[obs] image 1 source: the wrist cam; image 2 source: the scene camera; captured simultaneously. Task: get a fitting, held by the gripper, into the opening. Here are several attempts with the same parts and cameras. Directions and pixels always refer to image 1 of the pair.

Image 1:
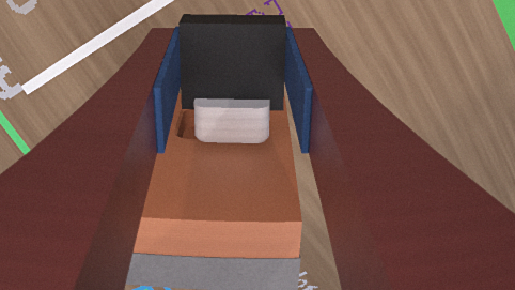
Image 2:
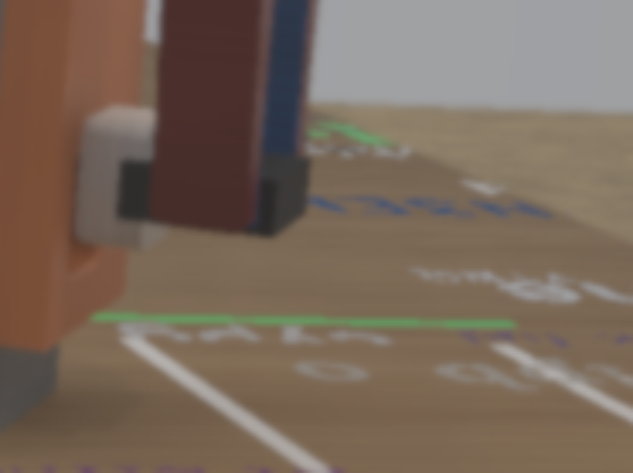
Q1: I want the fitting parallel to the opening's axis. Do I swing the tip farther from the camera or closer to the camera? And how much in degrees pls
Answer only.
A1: 0.0°
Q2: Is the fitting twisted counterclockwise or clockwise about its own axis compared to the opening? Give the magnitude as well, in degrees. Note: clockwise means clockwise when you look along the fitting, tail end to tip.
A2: 0.4° clockwise
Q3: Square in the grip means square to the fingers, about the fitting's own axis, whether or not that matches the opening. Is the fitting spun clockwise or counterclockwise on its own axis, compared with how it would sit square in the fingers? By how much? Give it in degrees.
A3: 2.4° clockwise
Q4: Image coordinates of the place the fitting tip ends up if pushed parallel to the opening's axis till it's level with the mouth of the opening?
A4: (232, 131)

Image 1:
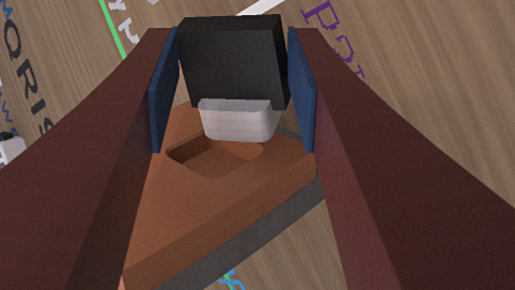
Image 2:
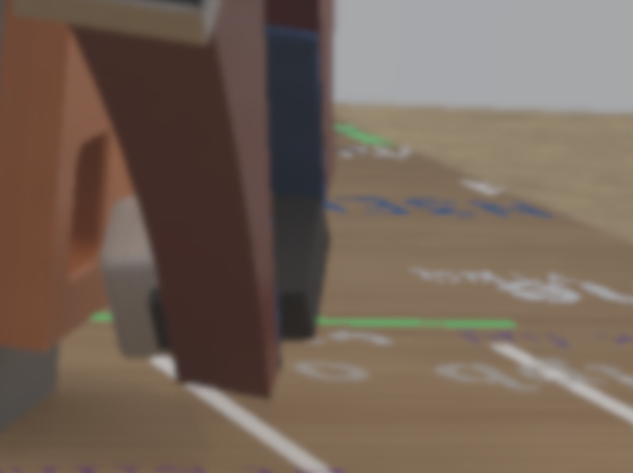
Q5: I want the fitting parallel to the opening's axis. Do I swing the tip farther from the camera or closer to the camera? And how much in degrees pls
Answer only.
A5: 6.8° closer
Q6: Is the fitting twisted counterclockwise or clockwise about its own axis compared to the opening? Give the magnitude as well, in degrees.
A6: 24.8° counterclockwise
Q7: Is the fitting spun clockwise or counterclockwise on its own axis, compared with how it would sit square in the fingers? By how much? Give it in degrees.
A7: 18.5° clockwise
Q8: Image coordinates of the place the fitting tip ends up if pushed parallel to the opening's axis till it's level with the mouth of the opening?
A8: (247, 139)
